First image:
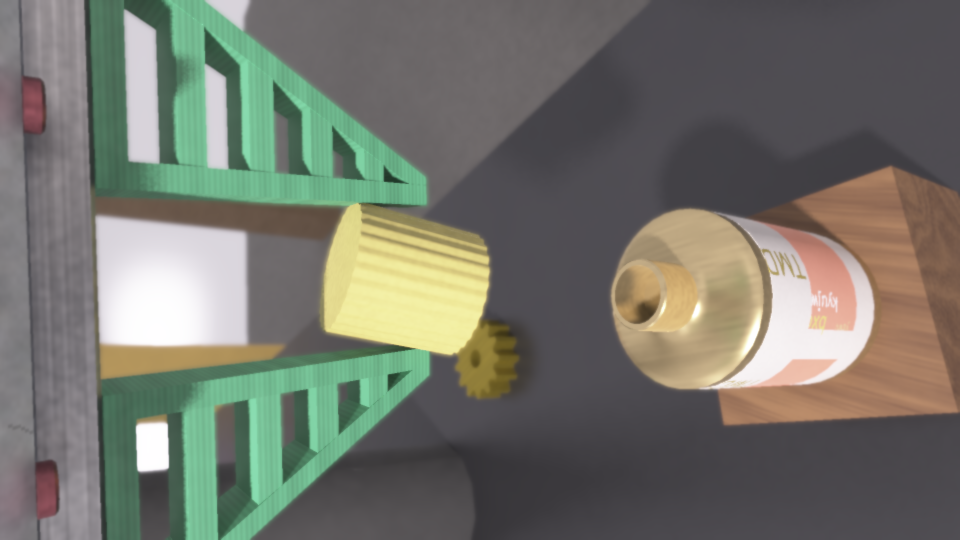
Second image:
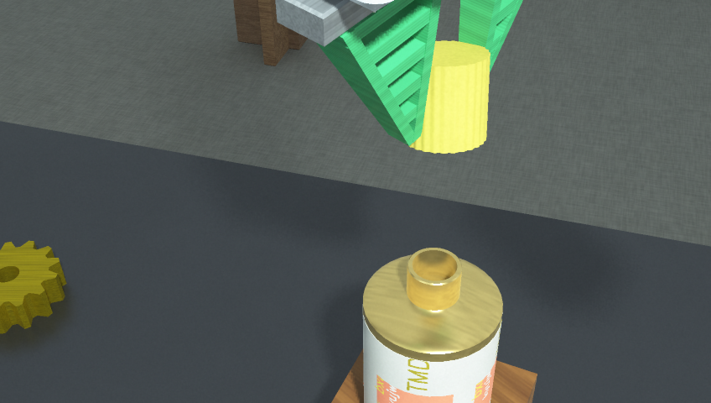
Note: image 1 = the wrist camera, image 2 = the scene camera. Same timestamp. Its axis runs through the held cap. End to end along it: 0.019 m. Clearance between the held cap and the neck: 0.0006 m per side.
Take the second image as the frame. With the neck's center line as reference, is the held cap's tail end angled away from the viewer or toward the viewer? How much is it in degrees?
away, 12 deg
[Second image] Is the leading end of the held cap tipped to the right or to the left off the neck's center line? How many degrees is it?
right, 2 deg
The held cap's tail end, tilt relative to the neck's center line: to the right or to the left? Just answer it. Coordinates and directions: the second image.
left
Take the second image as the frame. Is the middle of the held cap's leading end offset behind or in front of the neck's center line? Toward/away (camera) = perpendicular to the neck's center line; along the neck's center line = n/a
in front
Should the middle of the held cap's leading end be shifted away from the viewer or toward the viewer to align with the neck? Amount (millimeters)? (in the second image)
away, 2.7 mm
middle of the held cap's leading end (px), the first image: (459, 293)
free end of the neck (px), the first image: (636, 294)
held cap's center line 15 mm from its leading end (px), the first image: (366, 271)
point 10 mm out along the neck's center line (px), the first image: (600, 291)
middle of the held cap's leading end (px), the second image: (443, 136)
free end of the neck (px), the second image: (434, 265)
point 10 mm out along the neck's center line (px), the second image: (436, 235)
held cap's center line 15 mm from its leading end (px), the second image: (444, 71)
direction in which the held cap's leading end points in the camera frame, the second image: [0.03, 0.89, 0.45]
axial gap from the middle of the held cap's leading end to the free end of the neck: 41.7 mm
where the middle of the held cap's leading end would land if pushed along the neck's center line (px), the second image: (434, 272)
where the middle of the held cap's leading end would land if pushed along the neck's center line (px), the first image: (642, 306)
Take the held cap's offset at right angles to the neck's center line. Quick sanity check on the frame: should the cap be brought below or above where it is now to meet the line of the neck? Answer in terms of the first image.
Above
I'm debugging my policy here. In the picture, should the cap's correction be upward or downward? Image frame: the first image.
Upward
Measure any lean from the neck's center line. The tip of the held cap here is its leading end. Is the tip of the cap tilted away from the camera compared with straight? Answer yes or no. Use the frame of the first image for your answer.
no
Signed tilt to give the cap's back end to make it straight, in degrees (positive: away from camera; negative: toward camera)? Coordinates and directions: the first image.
-8°
